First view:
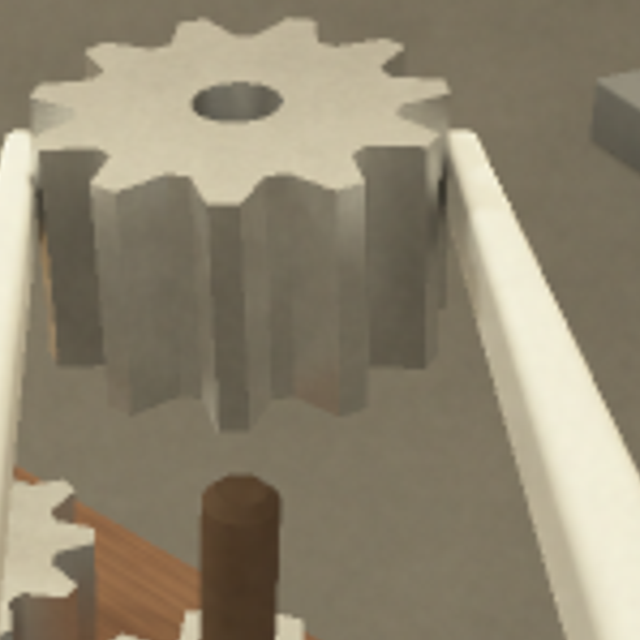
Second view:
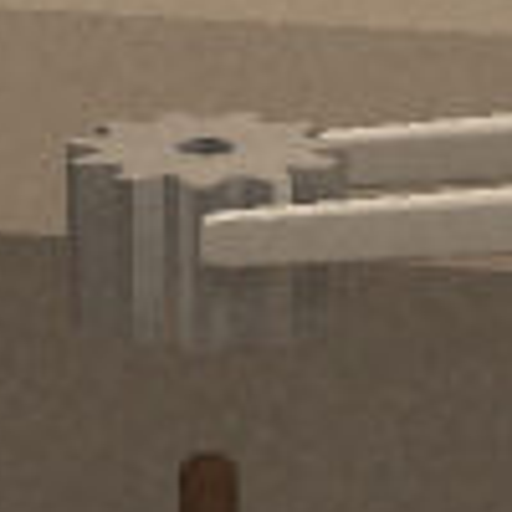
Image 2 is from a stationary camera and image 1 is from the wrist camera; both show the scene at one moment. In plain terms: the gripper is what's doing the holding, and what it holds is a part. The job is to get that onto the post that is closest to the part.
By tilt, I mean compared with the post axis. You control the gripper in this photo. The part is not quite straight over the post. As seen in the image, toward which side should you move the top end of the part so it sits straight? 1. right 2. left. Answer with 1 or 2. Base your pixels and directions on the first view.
1
